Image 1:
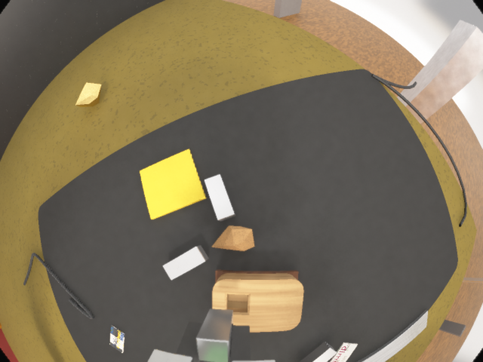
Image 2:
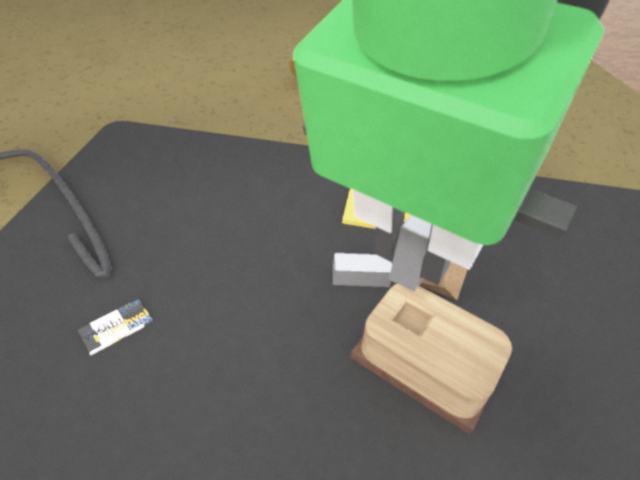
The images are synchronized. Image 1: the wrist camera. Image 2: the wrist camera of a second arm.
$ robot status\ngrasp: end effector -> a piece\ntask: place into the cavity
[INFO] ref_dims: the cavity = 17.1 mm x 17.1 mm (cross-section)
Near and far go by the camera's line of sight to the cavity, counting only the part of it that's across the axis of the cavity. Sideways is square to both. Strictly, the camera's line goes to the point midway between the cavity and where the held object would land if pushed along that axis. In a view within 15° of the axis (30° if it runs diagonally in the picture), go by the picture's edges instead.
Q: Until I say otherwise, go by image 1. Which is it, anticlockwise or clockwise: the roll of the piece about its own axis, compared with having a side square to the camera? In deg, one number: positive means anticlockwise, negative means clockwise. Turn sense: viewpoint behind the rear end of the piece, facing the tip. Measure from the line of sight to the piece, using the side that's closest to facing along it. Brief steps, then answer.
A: Across its tip, its midline runs from (211, 317) to (232, 319)
Square to the camera, that would run from (211, 315) to (232, 320)
So it's rolled about 13° anticlockwise
Final answer: 13

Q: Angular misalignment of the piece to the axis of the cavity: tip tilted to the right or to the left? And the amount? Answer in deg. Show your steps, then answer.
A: Tip at (221, 318)
30 mm back along its center line: (215, 341)
If it were straight, that would be at (215, 341)
The difference has a component of 0.0 px to the right
At about 1.92 px/mm, that's 0.0 / 1.92 = 0.0 mm
Its rear end leans asin(0.0 / 30) = 0° that way
Final answer: 0 deg

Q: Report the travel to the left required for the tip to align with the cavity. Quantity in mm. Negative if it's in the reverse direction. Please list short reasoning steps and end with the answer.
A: Tip at (221, 318), cavity at (237, 304)
Gap along the axis ≈ 28.0 mm
Pushed straight in, it lands at (225, 303)
Its miss has a component of 11.4 px to the left
Scale that way ≈ 1.24 px/mm
Offset = 11.4 / 1.24 = 9.2 mm
Final answer: -9.2

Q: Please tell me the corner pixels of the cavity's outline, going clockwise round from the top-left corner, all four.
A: (226, 294), (248, 295), (247, 313), (226, 312)

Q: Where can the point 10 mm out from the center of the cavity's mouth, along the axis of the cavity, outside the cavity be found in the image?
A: (236, 309)

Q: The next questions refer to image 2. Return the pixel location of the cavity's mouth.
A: (412, 316)

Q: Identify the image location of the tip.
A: (407, 277)

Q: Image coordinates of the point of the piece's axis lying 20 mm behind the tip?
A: (414, 252)

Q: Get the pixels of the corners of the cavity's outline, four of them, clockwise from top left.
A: (406, 299), (432, 313), (419, 333), (392, 318)

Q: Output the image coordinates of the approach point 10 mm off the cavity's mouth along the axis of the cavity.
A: (416, 305)

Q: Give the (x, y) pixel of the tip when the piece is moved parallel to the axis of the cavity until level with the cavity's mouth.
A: (398, 308)

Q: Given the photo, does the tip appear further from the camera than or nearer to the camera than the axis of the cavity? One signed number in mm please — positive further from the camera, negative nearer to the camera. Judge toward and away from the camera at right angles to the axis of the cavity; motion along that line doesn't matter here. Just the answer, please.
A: 2.1

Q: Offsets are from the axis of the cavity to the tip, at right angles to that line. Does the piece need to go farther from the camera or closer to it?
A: Closer to the camera, by 2.1 mm.
